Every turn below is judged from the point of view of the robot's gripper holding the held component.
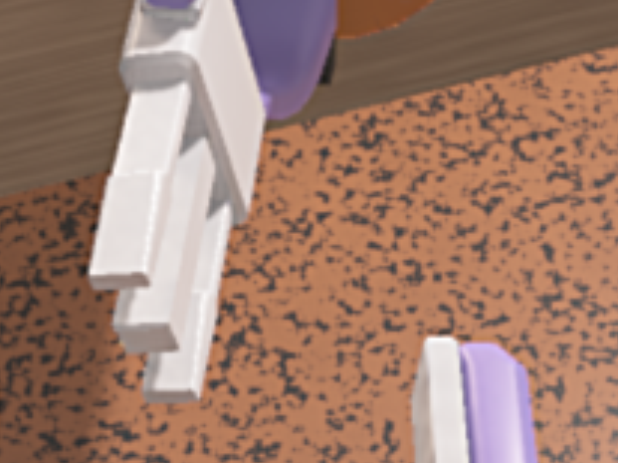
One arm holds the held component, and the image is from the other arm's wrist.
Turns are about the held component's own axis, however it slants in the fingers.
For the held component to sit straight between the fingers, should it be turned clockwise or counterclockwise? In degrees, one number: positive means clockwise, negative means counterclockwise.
-9.6
